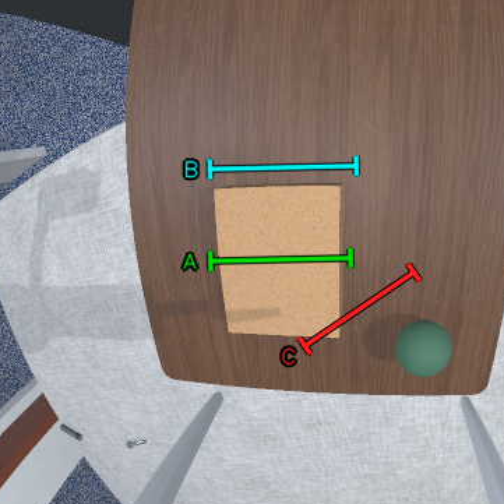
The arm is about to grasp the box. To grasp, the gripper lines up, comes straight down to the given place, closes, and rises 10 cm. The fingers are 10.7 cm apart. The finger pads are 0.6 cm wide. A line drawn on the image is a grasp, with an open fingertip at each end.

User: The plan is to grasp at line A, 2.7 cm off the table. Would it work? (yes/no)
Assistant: yes
